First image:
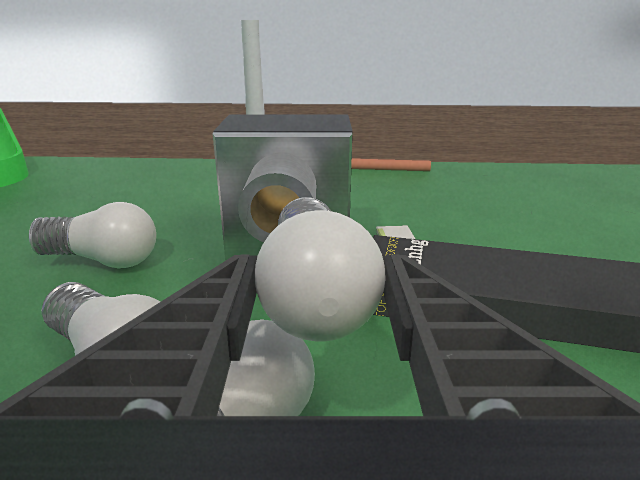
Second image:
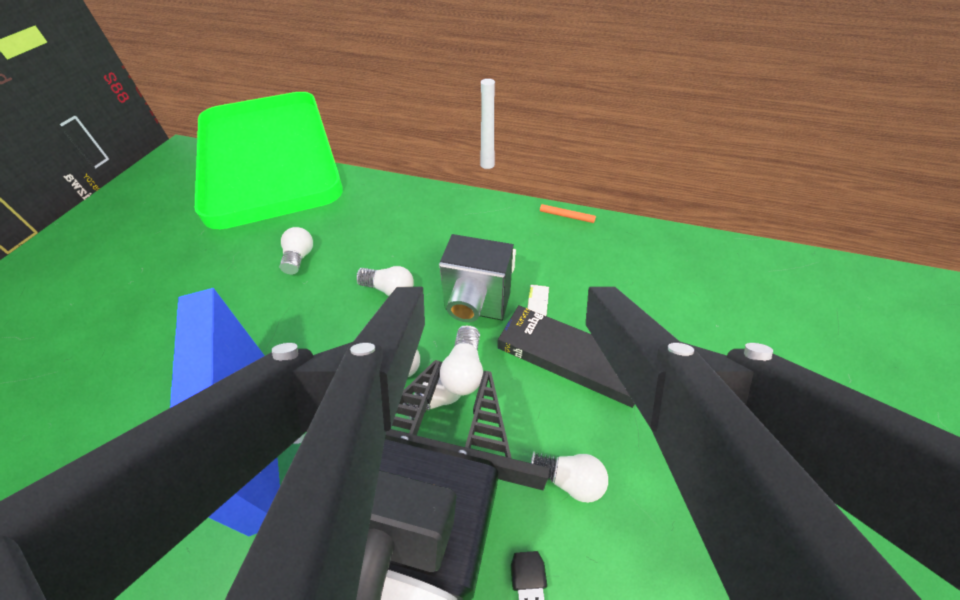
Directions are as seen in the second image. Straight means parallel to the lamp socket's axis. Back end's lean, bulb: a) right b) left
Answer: a
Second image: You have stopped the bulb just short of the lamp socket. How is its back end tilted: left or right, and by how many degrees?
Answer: Right, 6°
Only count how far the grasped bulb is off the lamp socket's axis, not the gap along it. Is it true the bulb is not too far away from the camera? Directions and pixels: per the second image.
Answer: Yes
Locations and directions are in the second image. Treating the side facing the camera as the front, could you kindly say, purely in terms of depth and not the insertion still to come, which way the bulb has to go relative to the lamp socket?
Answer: Toward the back
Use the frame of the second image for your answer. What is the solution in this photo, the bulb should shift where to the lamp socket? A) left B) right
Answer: A
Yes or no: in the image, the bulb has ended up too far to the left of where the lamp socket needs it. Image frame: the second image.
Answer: No
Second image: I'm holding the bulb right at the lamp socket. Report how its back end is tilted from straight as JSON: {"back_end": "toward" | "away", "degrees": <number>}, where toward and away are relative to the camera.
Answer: {"back_end": "toward", "degrees": 6}
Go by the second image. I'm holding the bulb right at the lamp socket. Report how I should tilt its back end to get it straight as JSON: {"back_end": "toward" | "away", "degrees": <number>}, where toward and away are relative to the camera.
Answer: {"back_end": "away", "degrees": 6}
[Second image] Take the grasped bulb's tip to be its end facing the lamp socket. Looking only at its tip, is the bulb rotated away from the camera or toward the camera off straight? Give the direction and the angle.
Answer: Away from the camera, 6°
